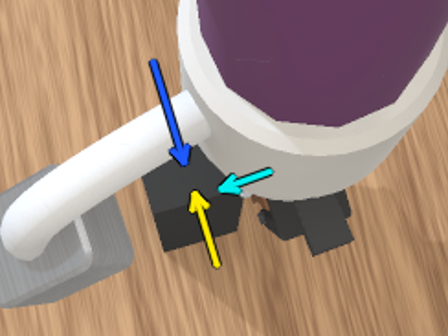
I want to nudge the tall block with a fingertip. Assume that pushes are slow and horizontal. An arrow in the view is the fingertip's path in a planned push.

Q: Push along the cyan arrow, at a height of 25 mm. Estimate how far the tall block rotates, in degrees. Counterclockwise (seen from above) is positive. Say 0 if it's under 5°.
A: 0
